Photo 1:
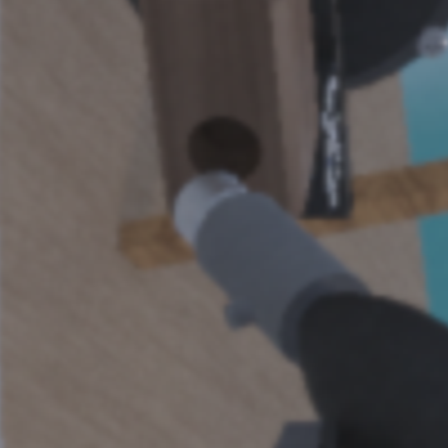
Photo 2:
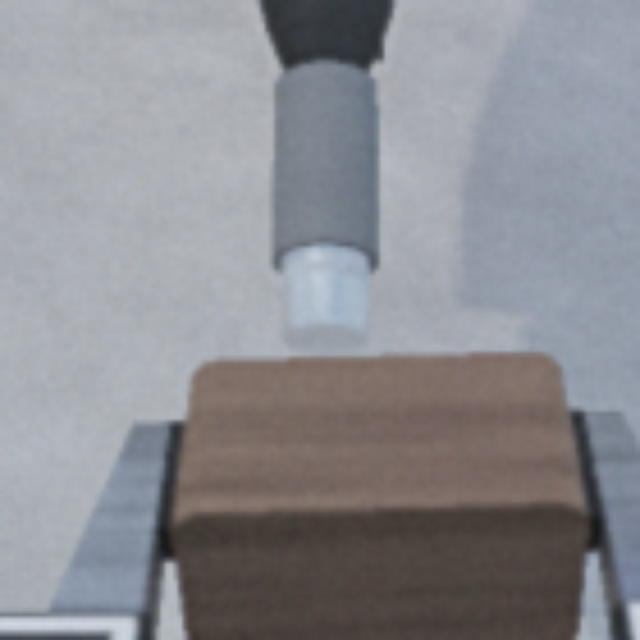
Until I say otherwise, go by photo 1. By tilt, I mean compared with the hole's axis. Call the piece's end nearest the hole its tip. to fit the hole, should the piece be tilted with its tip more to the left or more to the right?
right
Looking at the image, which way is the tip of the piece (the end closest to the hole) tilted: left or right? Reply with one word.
left
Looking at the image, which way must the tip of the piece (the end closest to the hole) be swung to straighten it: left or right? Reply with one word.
right
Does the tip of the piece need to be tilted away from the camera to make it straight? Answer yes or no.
no
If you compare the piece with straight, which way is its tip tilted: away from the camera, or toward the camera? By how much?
Away from the camera, 13 degrees
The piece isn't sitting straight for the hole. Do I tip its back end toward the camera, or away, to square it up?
Away
